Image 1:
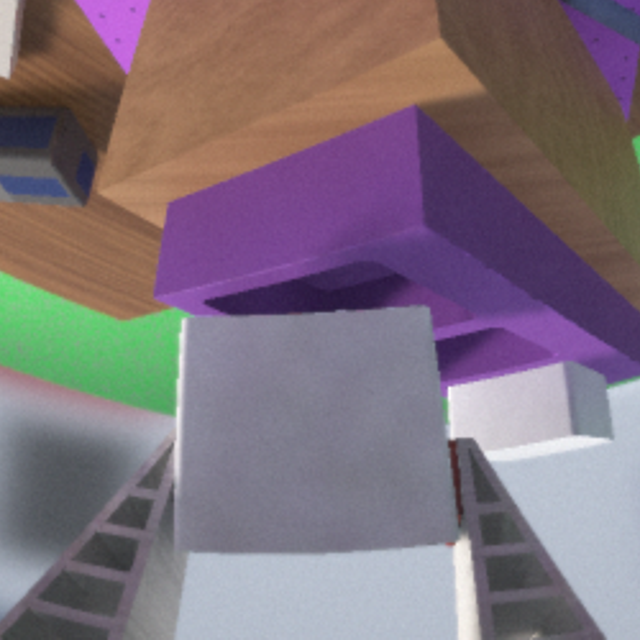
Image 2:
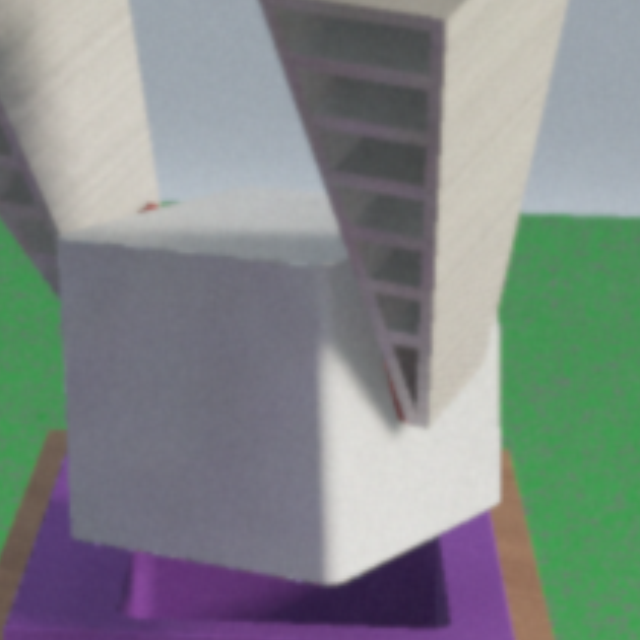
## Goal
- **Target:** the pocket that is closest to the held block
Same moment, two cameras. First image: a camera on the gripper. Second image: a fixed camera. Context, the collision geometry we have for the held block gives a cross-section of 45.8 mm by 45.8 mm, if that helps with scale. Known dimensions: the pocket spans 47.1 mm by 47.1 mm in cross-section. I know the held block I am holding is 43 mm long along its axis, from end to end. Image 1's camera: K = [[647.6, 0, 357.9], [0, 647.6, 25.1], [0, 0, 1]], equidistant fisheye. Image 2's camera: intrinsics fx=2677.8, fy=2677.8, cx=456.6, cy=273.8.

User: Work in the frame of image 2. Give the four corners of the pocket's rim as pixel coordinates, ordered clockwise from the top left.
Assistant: (138, 517), (438, 529), (452, 630), (115, 617)
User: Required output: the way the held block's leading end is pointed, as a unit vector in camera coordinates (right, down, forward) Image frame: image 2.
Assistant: [0.02, 0.98, 0.20]
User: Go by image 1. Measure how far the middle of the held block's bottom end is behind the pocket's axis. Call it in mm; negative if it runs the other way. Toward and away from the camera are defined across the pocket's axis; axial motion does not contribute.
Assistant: -8
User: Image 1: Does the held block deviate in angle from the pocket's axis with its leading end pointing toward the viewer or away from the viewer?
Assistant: away
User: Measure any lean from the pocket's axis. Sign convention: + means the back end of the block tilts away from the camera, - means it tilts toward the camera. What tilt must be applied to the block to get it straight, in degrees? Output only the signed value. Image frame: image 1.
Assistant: +2
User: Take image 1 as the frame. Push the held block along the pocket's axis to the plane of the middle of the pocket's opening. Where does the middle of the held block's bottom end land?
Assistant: (315, 302)
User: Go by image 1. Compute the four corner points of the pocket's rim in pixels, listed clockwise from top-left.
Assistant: (196, 301), (370, 257), (482, 317), (325, 351)
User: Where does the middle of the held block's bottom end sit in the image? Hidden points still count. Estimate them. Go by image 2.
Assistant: (289, 518)
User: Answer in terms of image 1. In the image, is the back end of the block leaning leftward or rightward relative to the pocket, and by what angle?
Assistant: Rightward, 4°
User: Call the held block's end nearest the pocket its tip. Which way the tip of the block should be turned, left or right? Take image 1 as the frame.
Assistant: It should be turned to the right.
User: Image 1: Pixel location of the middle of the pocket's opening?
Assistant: (343, 314)
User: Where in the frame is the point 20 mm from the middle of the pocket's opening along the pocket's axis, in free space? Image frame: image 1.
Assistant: (343, 398)
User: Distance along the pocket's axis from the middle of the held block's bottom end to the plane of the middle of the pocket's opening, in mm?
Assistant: 11 mm
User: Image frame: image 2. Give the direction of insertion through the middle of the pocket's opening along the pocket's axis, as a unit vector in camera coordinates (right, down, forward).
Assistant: [-0.06, 0.98, 0.20]
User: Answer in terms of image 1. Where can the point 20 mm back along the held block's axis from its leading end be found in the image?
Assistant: (318, 441)
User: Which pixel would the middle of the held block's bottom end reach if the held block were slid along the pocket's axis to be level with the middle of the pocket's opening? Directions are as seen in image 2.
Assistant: (286, 593)
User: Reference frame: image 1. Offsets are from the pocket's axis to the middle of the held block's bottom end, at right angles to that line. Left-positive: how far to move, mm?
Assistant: -6 mm
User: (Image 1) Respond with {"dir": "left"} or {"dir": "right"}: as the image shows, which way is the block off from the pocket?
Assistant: {"dir": "left"}
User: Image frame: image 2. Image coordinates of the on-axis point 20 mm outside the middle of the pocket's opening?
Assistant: (293, 440)
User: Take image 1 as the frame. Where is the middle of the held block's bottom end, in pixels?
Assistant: (313, 350)
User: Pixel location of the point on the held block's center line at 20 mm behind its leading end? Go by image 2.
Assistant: (285, 383)
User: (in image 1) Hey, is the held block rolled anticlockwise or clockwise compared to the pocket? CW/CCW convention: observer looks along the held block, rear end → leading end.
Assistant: clockwise
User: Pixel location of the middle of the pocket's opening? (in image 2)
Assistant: (286, 570)
